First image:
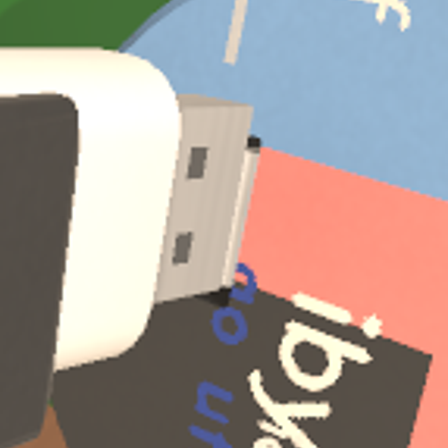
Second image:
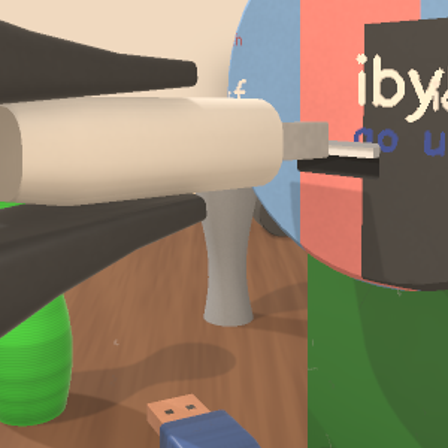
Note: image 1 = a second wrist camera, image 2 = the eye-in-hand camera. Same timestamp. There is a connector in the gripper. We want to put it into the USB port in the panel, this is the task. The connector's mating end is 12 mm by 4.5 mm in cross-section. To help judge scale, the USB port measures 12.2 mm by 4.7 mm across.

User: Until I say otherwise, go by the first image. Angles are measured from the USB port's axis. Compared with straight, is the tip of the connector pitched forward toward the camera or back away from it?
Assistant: The tip is pitched back away from the camera.

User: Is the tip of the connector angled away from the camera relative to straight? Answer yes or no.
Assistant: yes

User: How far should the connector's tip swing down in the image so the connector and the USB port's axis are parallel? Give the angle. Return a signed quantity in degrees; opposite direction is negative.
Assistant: -0.9

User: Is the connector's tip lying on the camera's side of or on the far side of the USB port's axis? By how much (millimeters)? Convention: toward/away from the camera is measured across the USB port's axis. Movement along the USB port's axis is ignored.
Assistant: Camera's side, 4.0 mm

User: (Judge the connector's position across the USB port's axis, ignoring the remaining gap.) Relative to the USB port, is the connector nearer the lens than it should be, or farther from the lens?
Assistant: Nearer

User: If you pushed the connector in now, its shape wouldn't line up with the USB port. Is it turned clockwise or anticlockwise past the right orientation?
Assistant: It's turned anticlockwise past it.

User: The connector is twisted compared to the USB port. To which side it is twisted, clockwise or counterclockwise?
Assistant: Counterclockwise
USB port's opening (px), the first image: x=216, y=216
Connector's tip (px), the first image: x=208, y=192
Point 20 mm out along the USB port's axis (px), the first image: x=13, y=250
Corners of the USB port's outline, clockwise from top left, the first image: x=205, y=121, x=262, y=138, x=227, y=310, x=173, y=288
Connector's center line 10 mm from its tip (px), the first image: x=117, y=202
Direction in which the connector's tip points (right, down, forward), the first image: [0.71, -0.12, 0.69]
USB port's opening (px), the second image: x=336, y=158
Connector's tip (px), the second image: x=290, y=139
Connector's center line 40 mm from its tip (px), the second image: x=25, y=151
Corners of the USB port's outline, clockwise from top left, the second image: x=297, y=138, x=379, y=143, x=379, y=180, x=297, y=171
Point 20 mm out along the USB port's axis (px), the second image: x=240, y=180
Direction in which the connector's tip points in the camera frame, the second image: [0.80, -0.06, 0.59]
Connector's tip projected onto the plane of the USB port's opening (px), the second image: x=315, y=134
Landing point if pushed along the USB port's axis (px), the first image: x=262, y=184

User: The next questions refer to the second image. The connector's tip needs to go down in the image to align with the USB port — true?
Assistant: Yes

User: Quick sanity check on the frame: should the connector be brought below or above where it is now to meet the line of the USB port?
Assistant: Below
